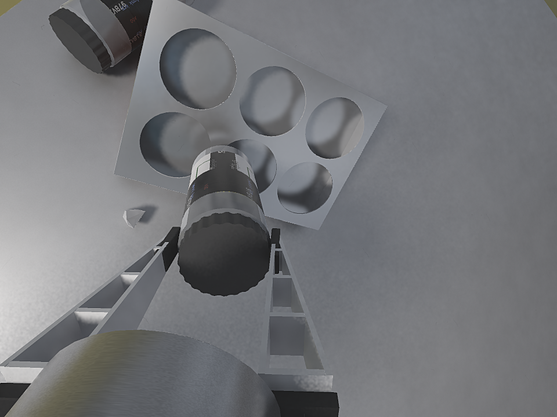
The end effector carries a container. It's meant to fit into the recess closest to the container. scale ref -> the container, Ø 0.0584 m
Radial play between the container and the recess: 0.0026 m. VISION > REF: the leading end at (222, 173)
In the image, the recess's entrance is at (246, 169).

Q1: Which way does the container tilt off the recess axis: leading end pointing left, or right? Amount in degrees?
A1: right, 3°
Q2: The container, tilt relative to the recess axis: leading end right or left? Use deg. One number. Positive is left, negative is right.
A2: -3
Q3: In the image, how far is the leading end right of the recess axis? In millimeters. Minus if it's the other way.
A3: -23.5
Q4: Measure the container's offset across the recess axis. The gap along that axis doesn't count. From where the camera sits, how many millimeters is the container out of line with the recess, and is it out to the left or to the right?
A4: 23.5 mm, to the left
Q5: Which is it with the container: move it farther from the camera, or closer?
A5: Move it farther from the camera, 6.1 mm.
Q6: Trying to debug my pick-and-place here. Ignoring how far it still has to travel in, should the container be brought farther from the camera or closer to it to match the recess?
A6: Farther
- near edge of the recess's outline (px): (239, 139)
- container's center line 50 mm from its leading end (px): (223, 197)
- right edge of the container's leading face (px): (250, 167)
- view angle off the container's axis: 23°
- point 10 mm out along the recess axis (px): (247, 173)
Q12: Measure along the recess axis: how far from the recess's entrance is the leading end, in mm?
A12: Can't tell exactly at this size: roughly 0 to 24 mm. A closer look would settle it.
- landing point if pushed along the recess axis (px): (222, 169)
